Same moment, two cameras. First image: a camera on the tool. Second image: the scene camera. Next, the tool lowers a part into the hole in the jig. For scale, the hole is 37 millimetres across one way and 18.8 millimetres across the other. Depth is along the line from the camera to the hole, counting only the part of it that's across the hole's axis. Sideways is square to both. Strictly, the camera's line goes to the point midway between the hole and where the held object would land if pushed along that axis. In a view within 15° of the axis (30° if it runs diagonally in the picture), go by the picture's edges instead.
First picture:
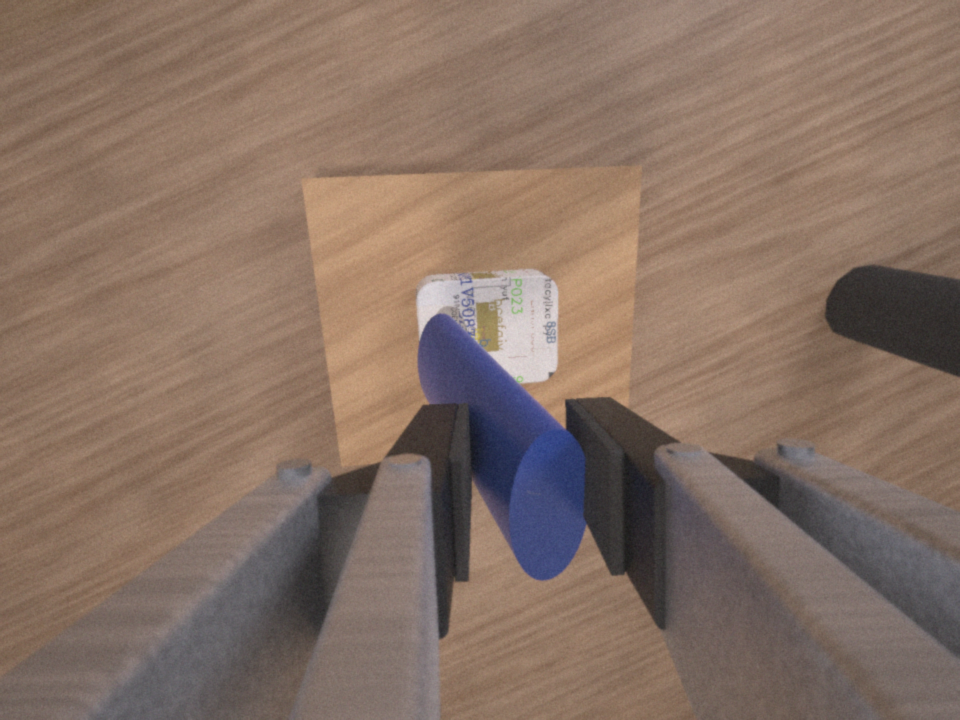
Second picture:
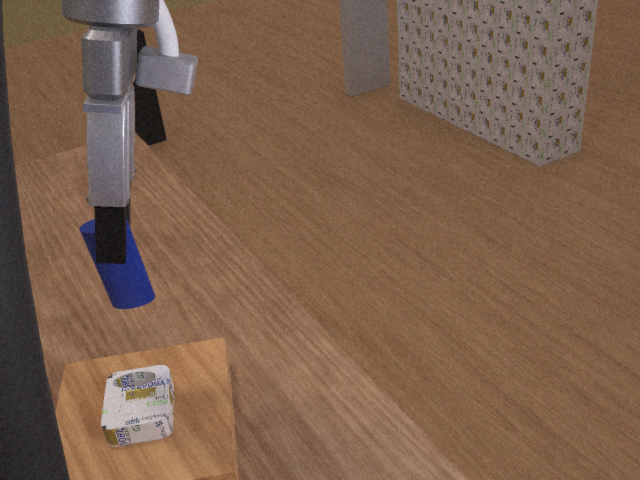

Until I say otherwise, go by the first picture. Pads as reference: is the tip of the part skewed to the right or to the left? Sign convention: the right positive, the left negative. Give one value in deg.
-18
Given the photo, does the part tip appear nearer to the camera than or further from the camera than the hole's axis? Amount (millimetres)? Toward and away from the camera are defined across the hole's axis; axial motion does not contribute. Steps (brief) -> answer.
The first picture: tip at (443, 363), hole at (449, 342)
The second picture: tip at (133, 300), hole at (134, 379)
Let g be the gap along the axis, d the offset away from the first picture's camera, and s the offset to the right in the first picture
s ≈ -4.6 mm
In the first picture it looks 6.2 mm out along the axis: 0.3 g + 0.95 d + 0.03 s = 6.2
In the second picture it looks 61.4 mm out along the axis: 0.77 g + 0.04 d - 0.64 s = 61.4
Solving: g = 76.8 mm, d = -17.6 mm
So: 17.6 mm nearer
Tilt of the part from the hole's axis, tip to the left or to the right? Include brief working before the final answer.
Tip at (443, 363)
50 mm back along its center line: (492, 431)
If it were straight, that would be at (457, 428)
The difference has a component of 33.7 px to the right
At about 3.98 px/mm, that's 33.7 / 3.98 = 8.5 mm
Its rear end leans asin(8.5 / 50) = 10° that way, so its tip points to the left
So: Left
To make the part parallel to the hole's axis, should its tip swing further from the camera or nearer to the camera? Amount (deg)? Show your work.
Tip at (443, 363)
50 mm back along its center line: (492, 431)
If it were straight, that would be at (457, 428)
The difference has a component of 13.3 px further from the camera
At about 3.57 px/mm, that's 13.3 / 3.57 = 3.7 mm
Its rear end leans asin(3.7 / 50) = 4° that way, so its tip points nearer to the camera
So: 4 degrees further
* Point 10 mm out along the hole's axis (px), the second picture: (131, 370)
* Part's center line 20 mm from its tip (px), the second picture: (127, 283)
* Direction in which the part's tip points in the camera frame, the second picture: [0.10, 0.72, 0.68]
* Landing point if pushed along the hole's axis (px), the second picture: (153, 370)
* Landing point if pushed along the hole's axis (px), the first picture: (431, 311)
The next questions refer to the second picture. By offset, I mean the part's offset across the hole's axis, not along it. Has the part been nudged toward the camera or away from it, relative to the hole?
Away from it
